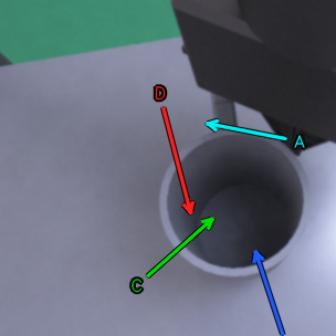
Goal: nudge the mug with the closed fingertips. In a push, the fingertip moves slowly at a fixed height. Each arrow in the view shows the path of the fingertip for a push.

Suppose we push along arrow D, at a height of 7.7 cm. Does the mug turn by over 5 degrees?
Yes

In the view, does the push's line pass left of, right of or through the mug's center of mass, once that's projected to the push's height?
Left of it

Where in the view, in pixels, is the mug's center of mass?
[239, 208]

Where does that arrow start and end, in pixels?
From [163, 108] to [190, 212]
